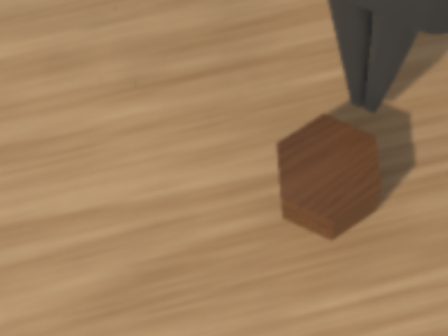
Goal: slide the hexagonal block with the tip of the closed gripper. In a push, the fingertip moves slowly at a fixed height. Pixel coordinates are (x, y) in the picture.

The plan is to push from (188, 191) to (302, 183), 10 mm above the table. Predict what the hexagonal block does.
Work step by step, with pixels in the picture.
In the picture, it goes mostly right.
The center of mass is at (327, 178).
The push's line passes through the center of mass.
Pushing right, through the center of mass, slides it with almost no turn.
Answer: It slides along with almost no turn.
